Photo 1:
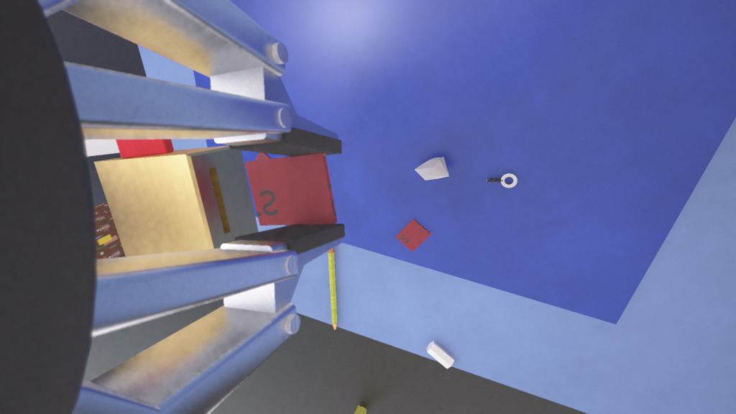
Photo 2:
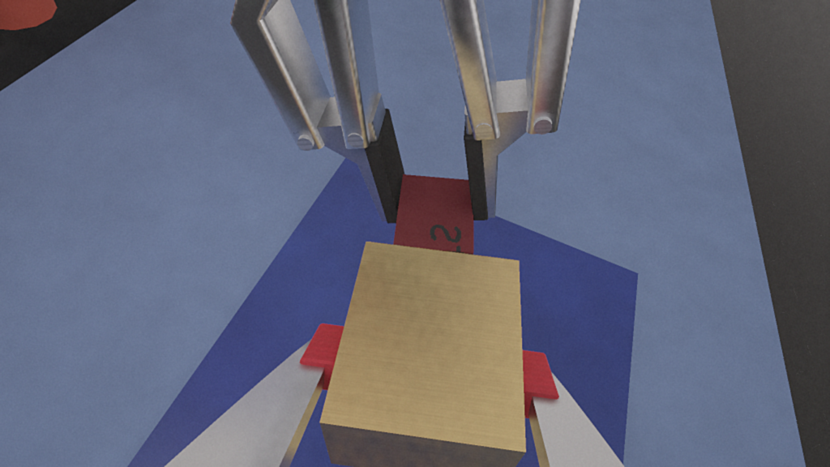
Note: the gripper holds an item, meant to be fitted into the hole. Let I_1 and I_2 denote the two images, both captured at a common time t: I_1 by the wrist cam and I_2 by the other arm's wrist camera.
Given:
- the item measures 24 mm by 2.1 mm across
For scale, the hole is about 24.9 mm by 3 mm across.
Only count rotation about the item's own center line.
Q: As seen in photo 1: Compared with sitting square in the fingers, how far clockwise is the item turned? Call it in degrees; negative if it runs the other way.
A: -13
